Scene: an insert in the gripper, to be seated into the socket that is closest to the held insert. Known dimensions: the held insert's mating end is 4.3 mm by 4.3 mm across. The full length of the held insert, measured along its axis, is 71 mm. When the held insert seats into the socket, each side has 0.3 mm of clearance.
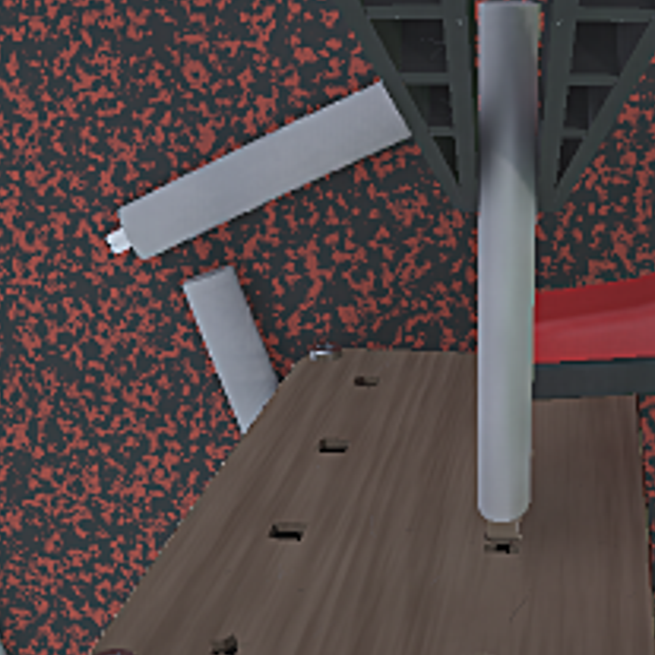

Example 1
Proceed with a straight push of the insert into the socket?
Yes. It's lined up and straight, so slide it straight in.

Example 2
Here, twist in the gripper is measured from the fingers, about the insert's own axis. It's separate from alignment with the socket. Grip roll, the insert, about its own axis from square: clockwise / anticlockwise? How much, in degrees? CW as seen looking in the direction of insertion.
Can't tell exactly from this view: somewhere between 41° clockwise and 7° anticlockwise. A closer look or another angle would help.

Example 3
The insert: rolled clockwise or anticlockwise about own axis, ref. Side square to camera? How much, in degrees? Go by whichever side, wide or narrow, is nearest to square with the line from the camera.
Unclear from this view: somewhere between 47° clockwise and 1° anticlockwise. A closer look or another angle would help.

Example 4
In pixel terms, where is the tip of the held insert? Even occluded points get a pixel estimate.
(503, 536)

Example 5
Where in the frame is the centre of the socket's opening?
(502, 543)

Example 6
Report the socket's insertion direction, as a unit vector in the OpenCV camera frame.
[0.00, 0.96, 0.29]

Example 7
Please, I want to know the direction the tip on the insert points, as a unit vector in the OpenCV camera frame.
[-0.01, 0.96, 0.29]

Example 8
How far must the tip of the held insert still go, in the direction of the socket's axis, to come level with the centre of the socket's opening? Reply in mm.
1 mm

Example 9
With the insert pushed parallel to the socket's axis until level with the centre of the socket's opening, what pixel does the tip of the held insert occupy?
(503, 542)
